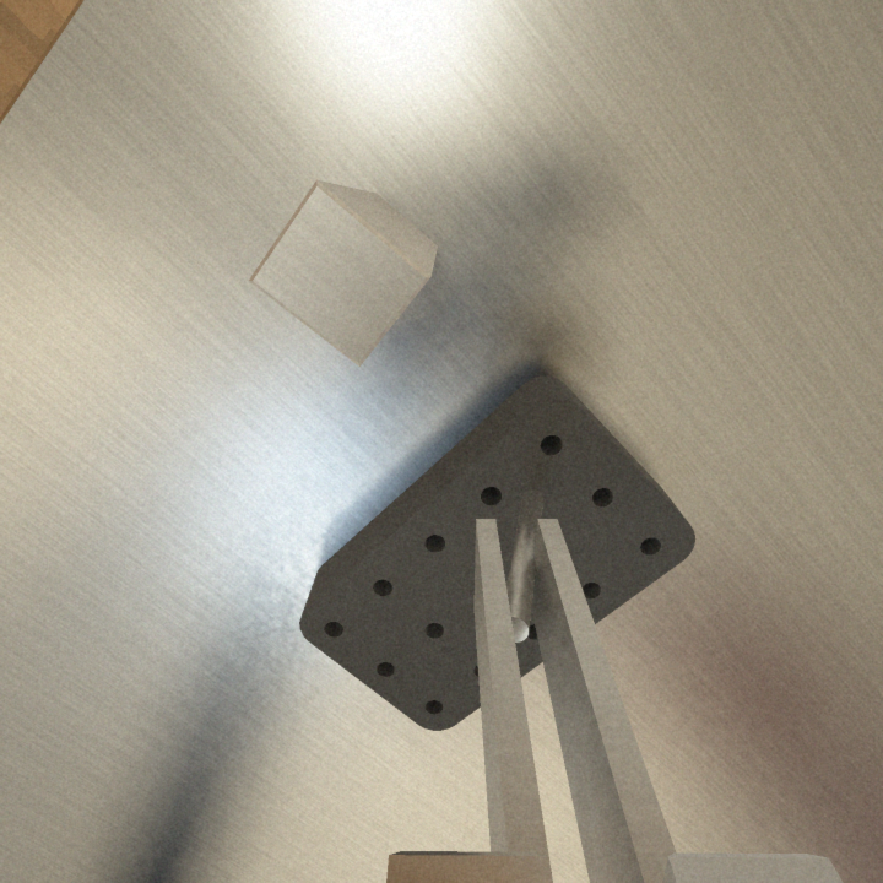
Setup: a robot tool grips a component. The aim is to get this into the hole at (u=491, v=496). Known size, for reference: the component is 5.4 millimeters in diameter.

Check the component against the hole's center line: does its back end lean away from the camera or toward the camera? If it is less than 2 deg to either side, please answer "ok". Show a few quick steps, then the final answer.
Tip at (532, 498)
50 mm back along its center line: (515, 617)
If it were straight, that would be at (571, 627)
The difference has a component of 16.2 px toward the camera
At about 4.52 px/mm, that's 16.2 / 4.52 = 3.6 mm
Its back end leans asin(3.6 / 50) = 4° that way, so its tip points away from the camera
So: toward

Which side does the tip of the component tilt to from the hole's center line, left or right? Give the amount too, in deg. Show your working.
Tip at (532, 498)
50 mm back along its center line: (515, 617)
If it were straight, that would be at (571, 627)
The difference has a component of 52.6 px left
At about 5.6 px/mm, that's 52.6 / 5.6 = 9.4 mm
Its back end leans asin(9.4 / 50) = 11° that way, so its tip points right
So: 11 deg right

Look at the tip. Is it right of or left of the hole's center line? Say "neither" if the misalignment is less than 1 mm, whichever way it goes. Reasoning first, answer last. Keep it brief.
Tip at (532, 498), hole at (491, 496)
Gap along the axis ≈ 4.7 mm
Pushed straight in, it lands at (530, 490)
Its miss has a component of 39.5 px right
Scale that way ≈ 3.77 px/mm
Offset = 39.5 / 3.77 = 10.5 mm
So: right
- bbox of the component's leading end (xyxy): [522, 489, 543, 507]
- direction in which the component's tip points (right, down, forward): [0.21, -0.34, 0.92]
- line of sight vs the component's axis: 26 deg
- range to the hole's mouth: 15.7 cm
